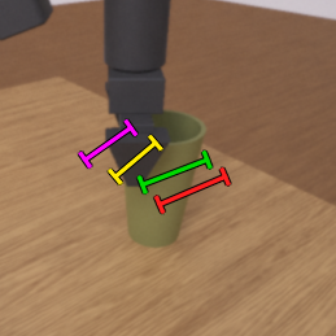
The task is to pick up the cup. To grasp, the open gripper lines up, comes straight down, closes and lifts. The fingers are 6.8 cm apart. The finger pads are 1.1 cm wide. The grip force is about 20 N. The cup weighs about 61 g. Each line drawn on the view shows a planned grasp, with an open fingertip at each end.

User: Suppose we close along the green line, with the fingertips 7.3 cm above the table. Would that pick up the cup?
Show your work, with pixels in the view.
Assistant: Open fingertips: (142, 184) and (207, 159)
Way in: clear.
The fingers overlap it by 3.1 cm from their tips.
Width at the pads: 5.9 cm
Once gripped, the pads press on it about 10° from head-on.
Weight: about 61 g
Center of mass: (157, 184), 2.2 cm horizontally from the middle of where it's gripped
The pads can hold that.
Answer: Yes.
